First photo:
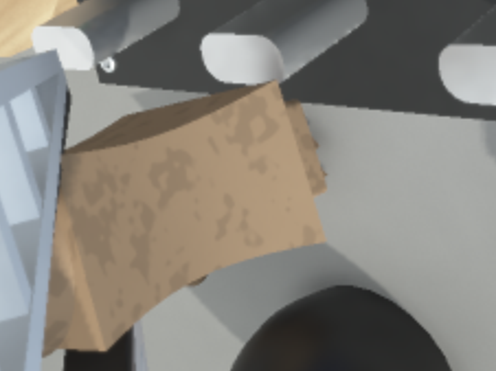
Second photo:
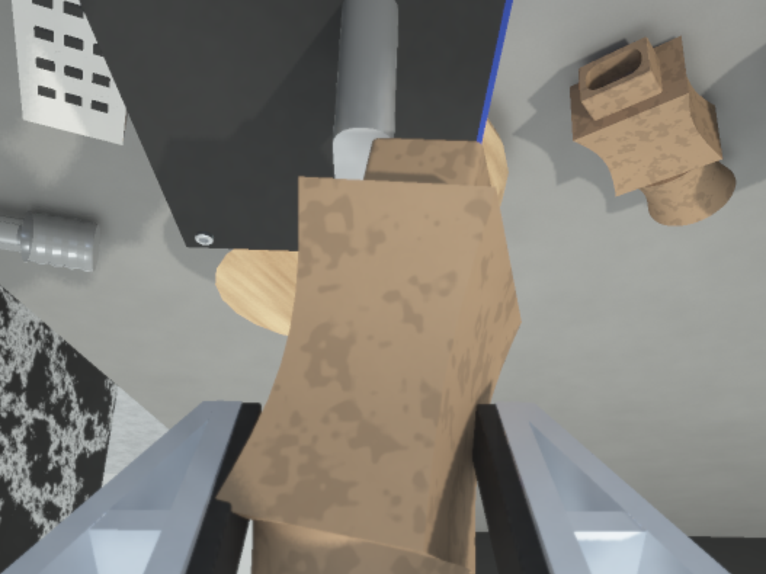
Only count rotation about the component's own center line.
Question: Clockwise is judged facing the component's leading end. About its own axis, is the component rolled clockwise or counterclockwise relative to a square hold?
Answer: clockwise

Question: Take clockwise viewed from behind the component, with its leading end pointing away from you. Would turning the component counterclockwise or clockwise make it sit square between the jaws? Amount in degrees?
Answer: clockwise, 16°
